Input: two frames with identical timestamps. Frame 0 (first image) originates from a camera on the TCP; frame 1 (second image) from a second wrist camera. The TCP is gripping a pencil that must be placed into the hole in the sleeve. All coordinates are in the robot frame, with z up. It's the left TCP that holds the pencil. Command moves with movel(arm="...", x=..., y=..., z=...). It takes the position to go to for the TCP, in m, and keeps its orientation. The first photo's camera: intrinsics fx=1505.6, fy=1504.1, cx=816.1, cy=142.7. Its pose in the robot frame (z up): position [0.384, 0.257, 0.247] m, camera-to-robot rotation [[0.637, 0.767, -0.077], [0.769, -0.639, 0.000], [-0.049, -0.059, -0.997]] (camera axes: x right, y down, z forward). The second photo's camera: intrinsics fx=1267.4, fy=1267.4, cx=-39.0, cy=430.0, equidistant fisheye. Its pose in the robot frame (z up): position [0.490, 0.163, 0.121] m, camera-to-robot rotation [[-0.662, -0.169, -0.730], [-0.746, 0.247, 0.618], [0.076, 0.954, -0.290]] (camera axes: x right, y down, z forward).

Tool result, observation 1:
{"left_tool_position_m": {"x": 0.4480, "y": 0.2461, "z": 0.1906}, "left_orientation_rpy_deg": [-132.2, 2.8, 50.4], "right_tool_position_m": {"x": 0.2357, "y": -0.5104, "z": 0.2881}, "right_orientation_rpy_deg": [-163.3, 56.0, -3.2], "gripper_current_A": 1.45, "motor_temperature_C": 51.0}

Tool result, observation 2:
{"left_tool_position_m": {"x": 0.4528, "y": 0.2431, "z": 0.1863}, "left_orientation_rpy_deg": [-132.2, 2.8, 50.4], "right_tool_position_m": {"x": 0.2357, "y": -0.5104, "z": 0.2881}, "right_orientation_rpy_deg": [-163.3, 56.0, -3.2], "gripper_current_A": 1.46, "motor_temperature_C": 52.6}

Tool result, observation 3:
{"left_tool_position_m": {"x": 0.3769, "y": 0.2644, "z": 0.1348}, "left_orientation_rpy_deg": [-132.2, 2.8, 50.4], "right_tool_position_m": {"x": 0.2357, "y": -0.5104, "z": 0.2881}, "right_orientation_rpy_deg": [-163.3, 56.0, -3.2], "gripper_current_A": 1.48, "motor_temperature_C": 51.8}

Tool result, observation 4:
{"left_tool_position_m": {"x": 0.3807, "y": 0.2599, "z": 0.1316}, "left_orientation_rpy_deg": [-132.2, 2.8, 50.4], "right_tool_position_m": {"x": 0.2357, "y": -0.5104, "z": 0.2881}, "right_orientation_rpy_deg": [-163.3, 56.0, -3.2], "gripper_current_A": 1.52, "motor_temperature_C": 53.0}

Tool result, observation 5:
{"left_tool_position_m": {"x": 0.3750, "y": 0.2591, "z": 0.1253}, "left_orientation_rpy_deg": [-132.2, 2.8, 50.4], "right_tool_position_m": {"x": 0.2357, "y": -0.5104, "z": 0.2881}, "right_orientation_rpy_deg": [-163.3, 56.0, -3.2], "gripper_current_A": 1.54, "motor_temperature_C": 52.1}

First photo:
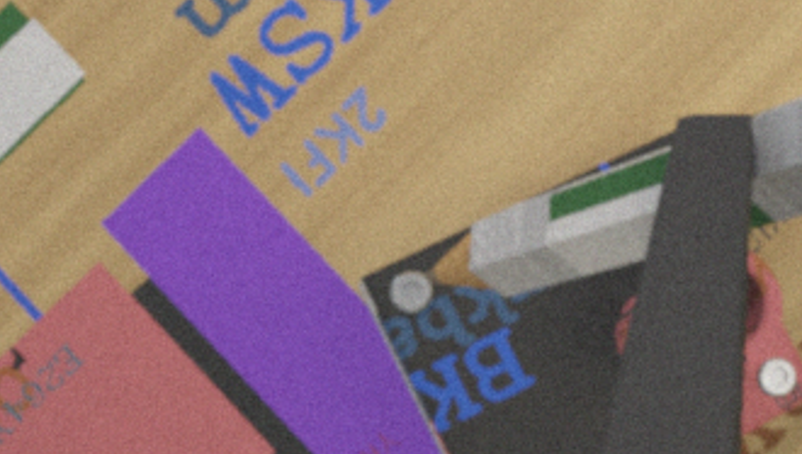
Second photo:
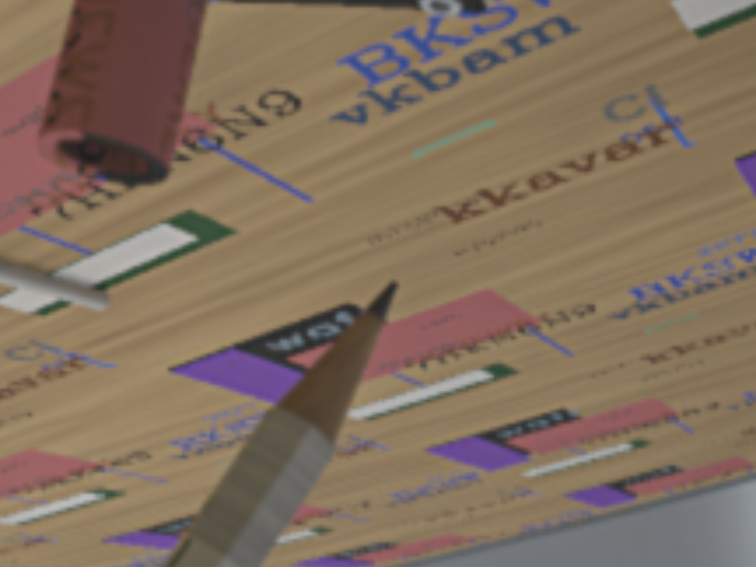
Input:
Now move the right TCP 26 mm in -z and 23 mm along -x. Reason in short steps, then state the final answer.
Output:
Now at {"x": 0.2357, "y": -0.5104, "z": 0.2881}
Move by {"x": -0.0230, "y": 0.0000, "z": -0.0260}
x: 0.2357 - 0.0230 = 0.2127
y: -0.5104 + 0.0000 = -0.5104
z: 0.2881 - 0.0260 = 0.2621
=> movel(arm="right", x=0.2127, y=-0.5104, z=0.2621)
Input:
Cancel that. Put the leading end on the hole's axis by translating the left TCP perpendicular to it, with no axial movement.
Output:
movel(arm="left", x=0.4002, y=0.2847, z=0.1131)
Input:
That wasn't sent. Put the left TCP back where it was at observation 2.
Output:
movel(arm="left", x=0.4528, y=0.2431, z=0.1863)
